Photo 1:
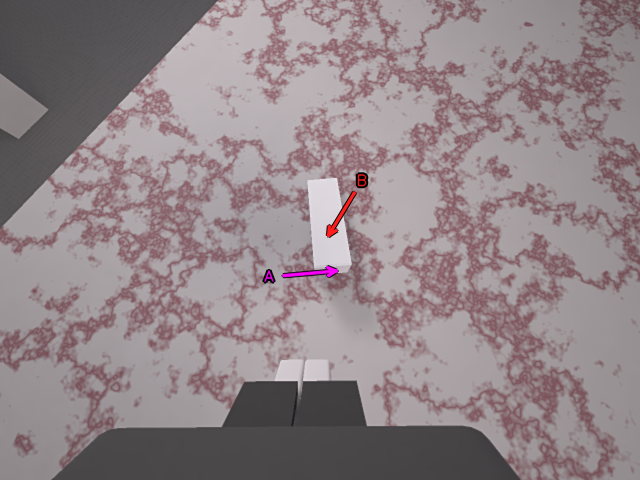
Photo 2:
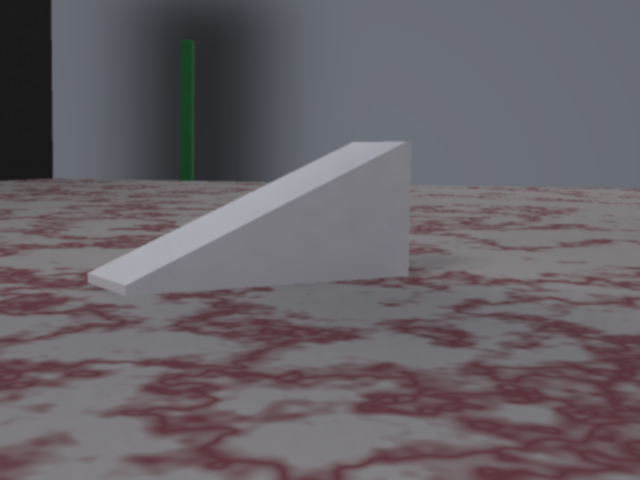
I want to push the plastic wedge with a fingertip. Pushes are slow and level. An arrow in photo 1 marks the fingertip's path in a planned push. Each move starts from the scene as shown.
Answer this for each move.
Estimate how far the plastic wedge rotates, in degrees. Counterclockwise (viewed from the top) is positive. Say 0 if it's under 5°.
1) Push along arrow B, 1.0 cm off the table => 12
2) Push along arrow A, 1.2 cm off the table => 42
